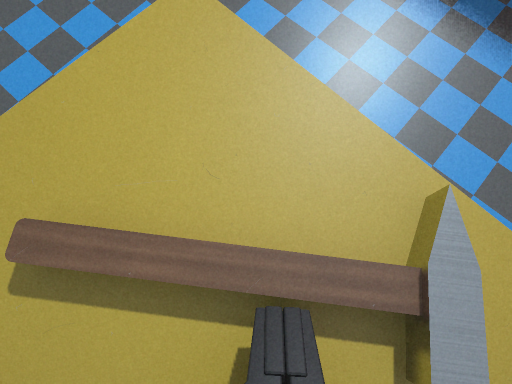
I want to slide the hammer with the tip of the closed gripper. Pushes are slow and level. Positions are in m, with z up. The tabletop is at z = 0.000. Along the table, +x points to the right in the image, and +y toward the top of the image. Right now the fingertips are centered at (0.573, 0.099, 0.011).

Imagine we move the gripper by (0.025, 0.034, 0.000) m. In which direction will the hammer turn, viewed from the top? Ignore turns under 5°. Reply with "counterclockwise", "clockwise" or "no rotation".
clockwise
